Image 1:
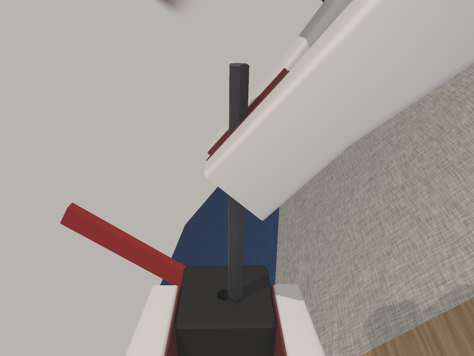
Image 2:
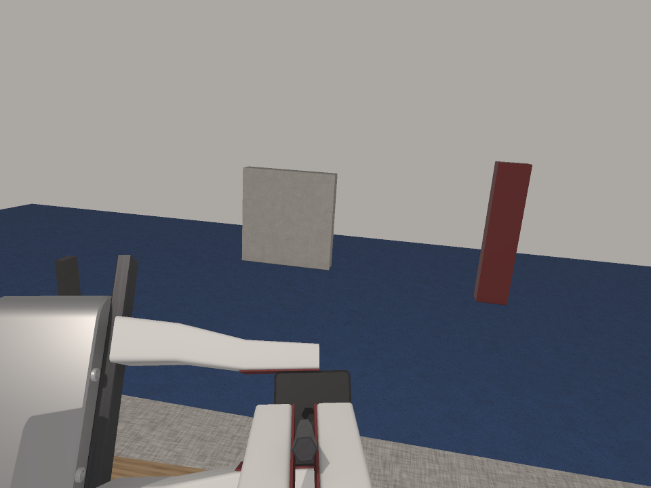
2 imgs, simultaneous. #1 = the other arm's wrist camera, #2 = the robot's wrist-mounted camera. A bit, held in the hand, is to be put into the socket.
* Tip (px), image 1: (234, 295)
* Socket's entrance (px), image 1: (223, 294)
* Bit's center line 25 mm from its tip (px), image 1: (236, 237)
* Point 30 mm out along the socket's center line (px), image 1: (223, 225)
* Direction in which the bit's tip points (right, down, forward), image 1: [-0.02, 0.91, 0.42]
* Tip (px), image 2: (304, 426)
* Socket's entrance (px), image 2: (308, 414)
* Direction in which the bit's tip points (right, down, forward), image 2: [-0.05, 0.34, 0.94]
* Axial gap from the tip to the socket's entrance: 1.5 mm
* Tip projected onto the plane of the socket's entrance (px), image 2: (304, 425)
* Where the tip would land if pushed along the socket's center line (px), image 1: (234, 298)

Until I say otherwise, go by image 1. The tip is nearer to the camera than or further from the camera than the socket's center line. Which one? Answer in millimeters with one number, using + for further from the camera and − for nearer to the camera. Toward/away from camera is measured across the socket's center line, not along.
-1.6

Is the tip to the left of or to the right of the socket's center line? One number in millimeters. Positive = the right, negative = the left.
4.0

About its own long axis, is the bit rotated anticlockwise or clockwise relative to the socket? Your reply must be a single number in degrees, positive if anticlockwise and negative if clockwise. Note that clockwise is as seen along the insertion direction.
3.7

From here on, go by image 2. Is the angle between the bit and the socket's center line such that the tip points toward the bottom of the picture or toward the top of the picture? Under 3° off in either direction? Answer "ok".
ok
